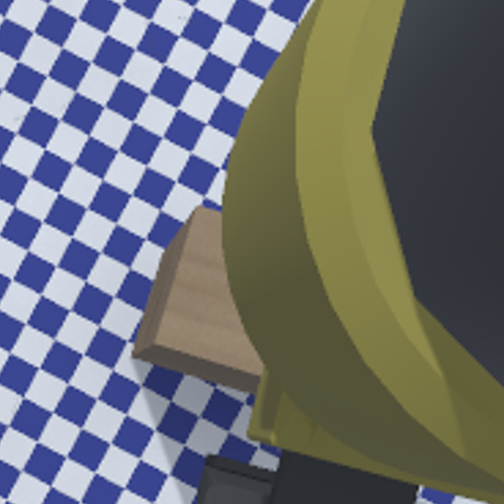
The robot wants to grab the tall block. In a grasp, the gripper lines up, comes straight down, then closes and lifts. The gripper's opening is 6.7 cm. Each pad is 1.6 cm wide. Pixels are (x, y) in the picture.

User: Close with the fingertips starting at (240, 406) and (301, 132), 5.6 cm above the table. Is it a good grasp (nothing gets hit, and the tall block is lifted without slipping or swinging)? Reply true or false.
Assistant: true
